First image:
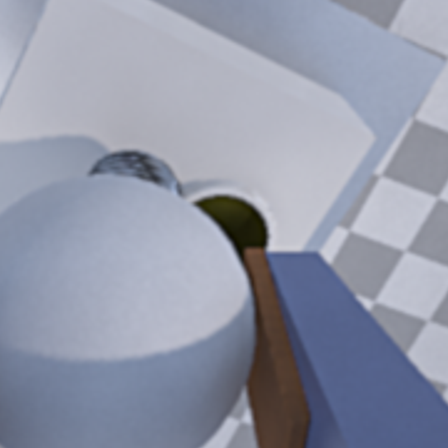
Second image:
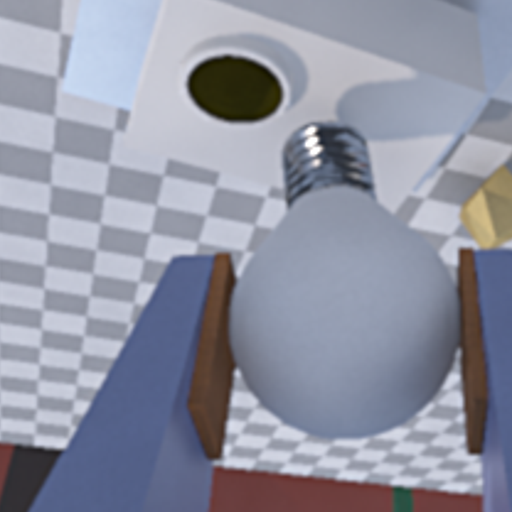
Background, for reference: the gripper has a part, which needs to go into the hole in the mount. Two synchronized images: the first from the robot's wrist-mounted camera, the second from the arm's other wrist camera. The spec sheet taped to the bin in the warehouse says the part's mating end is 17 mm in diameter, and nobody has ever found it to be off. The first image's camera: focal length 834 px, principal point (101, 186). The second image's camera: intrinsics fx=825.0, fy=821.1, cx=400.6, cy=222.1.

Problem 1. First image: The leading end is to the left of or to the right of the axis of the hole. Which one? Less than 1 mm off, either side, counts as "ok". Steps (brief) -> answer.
Leading end at (132, 193), hole at (219, 239)
Gap along the axis ≈ 5.0 mm
Pushed straight in, it lands at (131, 181)
Its miss has a component of 76.0 px left
Scale that way ≈ 5.75 px/mm
Offset = 76.0 / 5.75 = 13.2 mm
Answer: Left
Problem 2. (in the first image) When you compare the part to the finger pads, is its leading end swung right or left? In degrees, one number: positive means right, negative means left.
7
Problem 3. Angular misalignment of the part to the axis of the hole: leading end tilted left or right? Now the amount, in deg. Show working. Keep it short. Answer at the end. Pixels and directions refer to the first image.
Leading end at (132, 193)
50 mm back along its center line: (89, 380)
If it were straight, that would be at (145, 377)
The difference has a component of 56.4 px left
At about 8.89 px/mm, that's 56.4 / 8.89 = 6.3 mm
Its back end leans asin(6.3 / 50) = 7° that way, so its leading end points right
Answer: 7° right
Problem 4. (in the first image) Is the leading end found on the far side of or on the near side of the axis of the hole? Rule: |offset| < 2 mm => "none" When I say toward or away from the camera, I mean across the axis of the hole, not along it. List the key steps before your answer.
The first image: leading end at (132, 193), hole at (219, 239)
The second image: leading end at (325, 149), hole at (235, 90)
Let g be the gap along the axis, d the offset away from the first image's camera, and s the offset to the right in the first image
s ≈ -13.2 mm
In the first image it looks -11.1 mm out along the axis: 0.48 g + 0.88 d + 0.08 s = -11.1
In the second image it looks 8.2 mm out along the axis: 0.71 g - 0.63 d + 0.32 s = 8.2
Solving: g = 5.0 mm, d = -14.1 mm
Answer: Near side
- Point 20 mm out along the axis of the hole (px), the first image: (235, 299)
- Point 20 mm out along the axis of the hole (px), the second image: (223, 173)
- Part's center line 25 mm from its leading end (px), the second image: (338, 254)
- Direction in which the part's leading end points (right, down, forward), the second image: [-0.15, -0.78, 0.61]
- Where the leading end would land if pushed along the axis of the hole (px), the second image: (325, 130)
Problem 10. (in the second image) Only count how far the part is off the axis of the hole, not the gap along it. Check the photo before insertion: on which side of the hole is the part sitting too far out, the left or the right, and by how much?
The right, 17.6 mm
